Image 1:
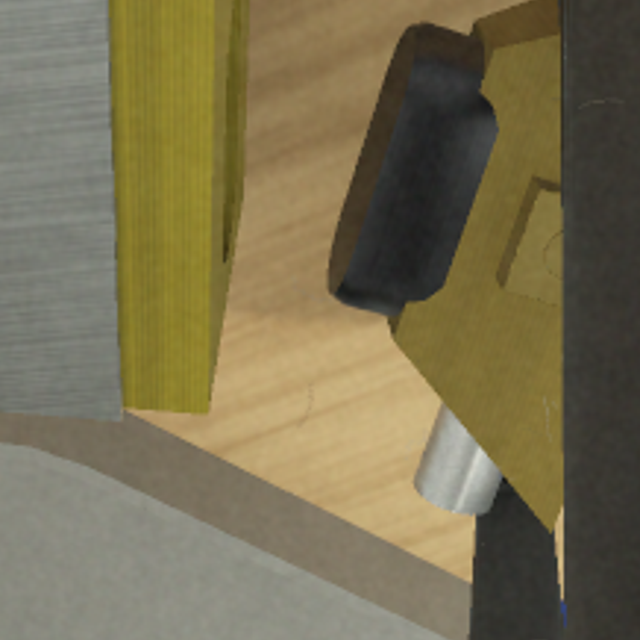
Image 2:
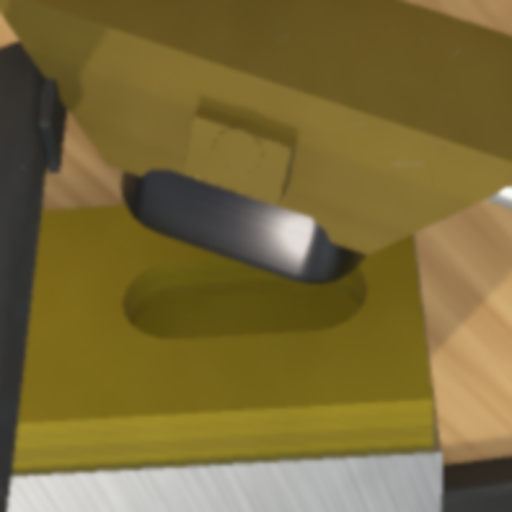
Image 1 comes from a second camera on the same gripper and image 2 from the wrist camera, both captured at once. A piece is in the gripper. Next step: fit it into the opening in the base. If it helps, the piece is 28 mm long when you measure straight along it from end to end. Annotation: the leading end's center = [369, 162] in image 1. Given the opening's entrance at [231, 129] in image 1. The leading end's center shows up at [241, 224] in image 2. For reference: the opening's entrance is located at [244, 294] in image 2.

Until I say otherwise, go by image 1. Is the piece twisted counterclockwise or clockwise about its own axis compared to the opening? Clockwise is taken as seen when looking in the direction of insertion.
clockwise
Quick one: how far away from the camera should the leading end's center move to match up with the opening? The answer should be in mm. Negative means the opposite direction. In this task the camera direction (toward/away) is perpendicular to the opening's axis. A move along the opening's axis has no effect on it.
+1
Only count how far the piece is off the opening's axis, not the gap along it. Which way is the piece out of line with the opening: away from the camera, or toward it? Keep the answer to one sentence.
It is out of line toward the camera.
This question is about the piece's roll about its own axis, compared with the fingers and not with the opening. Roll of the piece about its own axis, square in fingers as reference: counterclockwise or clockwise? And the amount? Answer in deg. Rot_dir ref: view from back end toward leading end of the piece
18° clockwise
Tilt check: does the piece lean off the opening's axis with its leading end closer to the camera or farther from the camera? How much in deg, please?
10° closer
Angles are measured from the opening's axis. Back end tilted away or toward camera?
away
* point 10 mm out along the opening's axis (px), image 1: [335, 139]
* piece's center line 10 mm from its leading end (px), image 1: [466, 190]
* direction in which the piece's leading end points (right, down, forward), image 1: [-0.93, -0.23, -0.30]
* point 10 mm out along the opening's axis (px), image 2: [238, 233]
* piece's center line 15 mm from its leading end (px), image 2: [265, 119]
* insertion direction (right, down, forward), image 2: [0.07, 0.73, 0.68]
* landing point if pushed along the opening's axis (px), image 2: [250, 307]
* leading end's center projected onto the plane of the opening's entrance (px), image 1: [229, 148]
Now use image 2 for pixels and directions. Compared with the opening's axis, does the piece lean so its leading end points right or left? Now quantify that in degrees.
14° left
